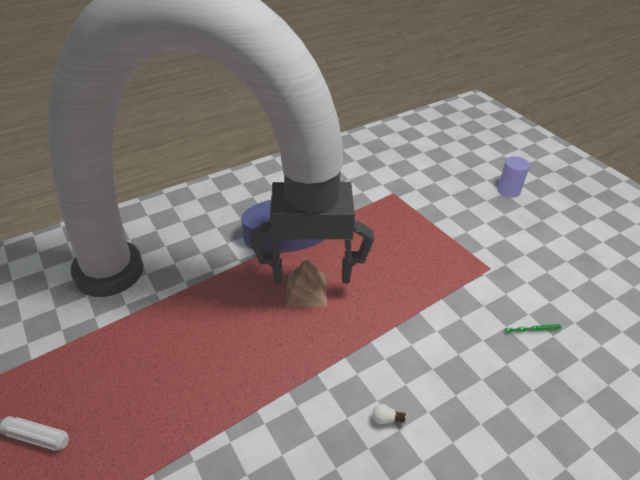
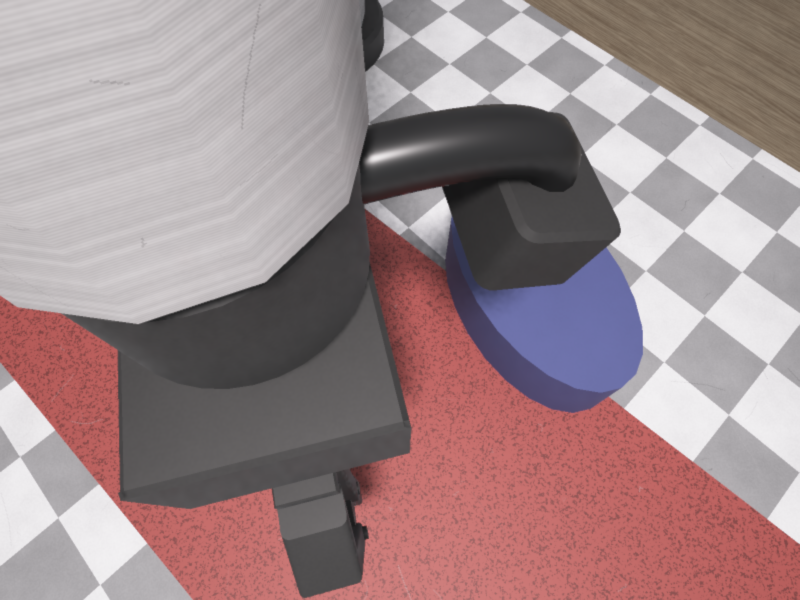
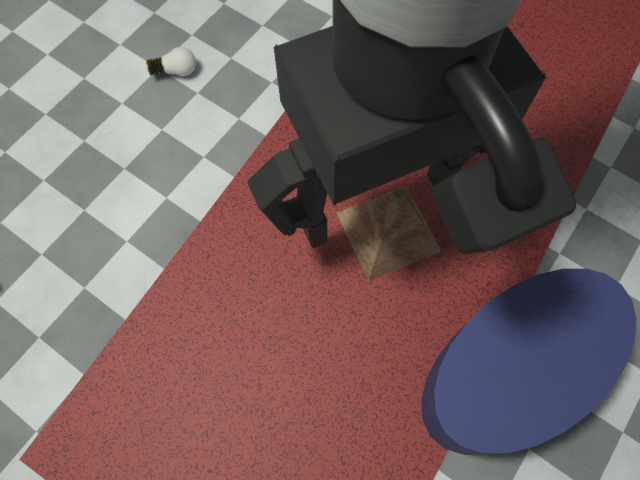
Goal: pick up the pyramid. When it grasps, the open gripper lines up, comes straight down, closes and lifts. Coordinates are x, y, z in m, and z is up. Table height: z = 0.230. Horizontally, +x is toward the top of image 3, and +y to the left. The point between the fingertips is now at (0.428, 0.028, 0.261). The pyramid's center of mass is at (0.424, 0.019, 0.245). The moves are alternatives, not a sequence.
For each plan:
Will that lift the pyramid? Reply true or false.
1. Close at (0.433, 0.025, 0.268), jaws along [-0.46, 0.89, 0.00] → true
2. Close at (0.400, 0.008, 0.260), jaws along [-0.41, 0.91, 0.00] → false
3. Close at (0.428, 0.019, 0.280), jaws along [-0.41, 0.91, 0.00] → true
